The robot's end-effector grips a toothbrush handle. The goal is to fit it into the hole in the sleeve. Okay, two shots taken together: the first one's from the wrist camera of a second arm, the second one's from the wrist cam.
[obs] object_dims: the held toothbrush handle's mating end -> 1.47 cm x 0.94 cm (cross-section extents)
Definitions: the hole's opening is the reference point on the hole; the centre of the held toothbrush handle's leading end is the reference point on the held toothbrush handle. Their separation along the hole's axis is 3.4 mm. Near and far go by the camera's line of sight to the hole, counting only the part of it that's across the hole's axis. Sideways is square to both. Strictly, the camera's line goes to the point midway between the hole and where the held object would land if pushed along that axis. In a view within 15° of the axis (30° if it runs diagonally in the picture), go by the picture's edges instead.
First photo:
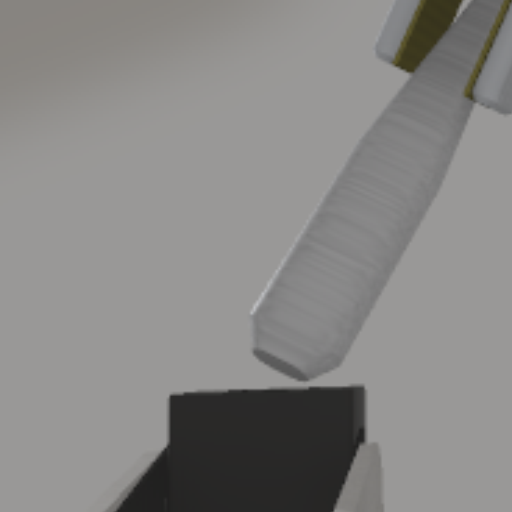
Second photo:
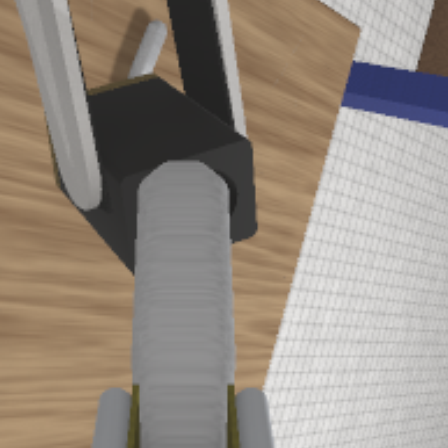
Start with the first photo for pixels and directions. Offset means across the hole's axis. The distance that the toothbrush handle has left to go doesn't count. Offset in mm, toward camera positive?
10 mm
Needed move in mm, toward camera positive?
-10 mm
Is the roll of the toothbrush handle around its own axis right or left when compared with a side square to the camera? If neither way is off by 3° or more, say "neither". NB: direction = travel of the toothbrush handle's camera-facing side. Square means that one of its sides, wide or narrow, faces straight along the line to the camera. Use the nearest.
Left
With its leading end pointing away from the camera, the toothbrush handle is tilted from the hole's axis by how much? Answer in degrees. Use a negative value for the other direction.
-18
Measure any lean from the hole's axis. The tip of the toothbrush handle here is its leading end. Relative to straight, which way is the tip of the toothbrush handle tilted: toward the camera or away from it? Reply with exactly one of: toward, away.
toward
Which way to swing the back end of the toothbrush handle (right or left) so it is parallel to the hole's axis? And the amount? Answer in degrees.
Left, 30°
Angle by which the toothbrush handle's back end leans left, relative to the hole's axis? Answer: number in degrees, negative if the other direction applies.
-30
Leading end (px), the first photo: (279,365)
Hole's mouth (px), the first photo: (271,389)
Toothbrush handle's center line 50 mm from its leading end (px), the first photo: (440,93)
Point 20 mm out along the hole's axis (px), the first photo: (273,250)
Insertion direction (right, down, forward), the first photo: [0.03, 0.97, -0.24]
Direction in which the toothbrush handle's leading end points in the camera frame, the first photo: [-0.42, 0.73, -0.54]
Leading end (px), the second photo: (183,172)
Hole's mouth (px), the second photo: (192,208)
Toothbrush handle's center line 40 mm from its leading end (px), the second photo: (183,391)
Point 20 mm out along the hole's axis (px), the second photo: (251,261)
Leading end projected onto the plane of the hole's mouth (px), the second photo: (174,164)
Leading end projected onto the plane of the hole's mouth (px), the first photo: (279,390)
